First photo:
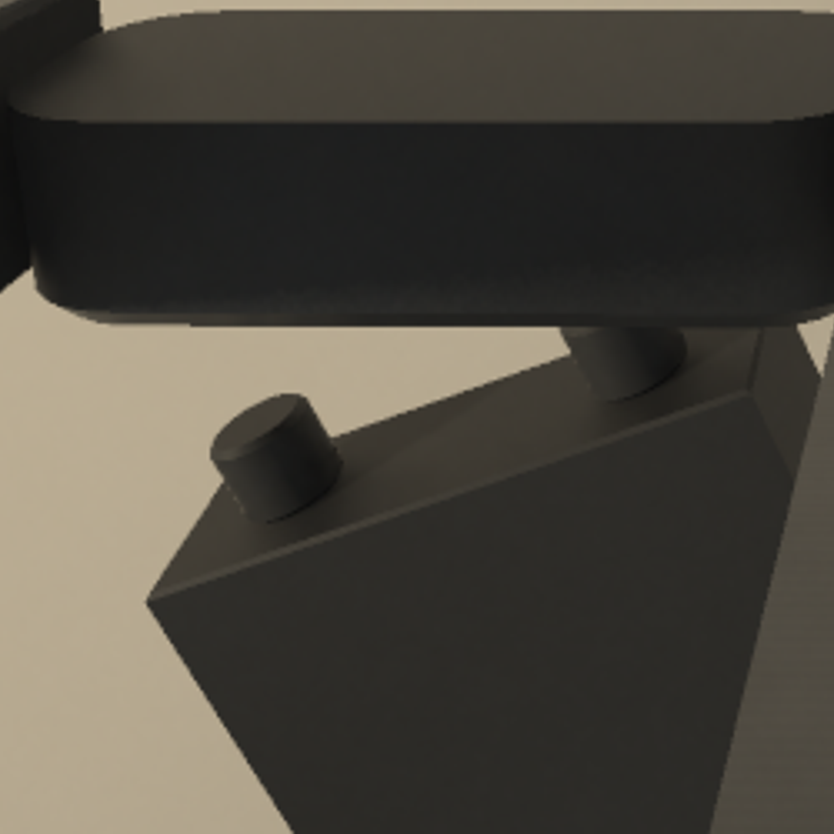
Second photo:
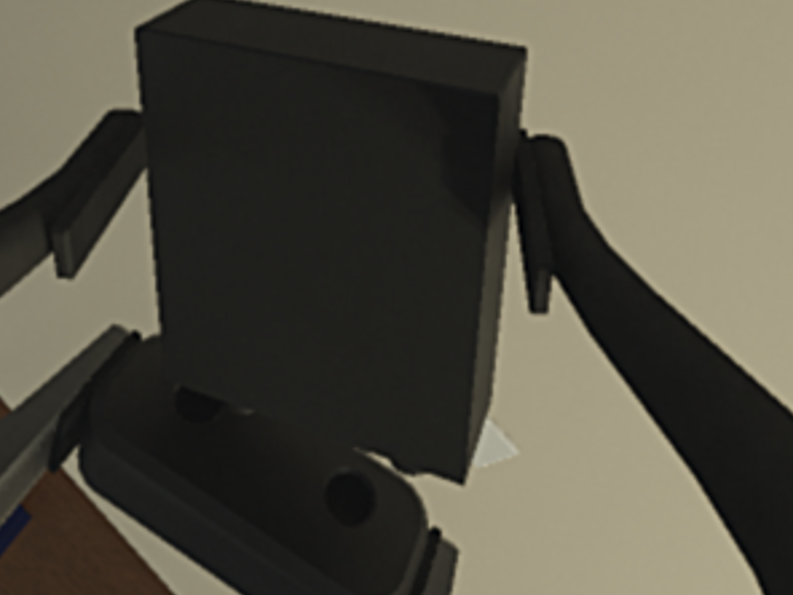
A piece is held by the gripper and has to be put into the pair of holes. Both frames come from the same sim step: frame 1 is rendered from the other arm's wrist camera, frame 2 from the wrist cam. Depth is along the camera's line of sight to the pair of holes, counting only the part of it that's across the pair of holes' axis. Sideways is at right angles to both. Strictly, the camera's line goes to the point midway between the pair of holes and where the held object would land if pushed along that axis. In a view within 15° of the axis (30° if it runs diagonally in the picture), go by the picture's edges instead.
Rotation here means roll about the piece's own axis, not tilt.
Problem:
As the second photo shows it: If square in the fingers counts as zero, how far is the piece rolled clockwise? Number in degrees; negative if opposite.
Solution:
17

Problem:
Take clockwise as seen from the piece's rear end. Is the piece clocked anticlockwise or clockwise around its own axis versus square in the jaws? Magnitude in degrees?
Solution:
17° clockwise

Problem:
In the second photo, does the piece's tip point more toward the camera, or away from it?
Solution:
Away

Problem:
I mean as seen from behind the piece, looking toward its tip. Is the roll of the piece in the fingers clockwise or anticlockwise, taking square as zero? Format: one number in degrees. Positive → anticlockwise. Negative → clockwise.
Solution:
-17

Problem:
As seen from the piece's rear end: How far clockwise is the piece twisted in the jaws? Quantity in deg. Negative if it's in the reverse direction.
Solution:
17
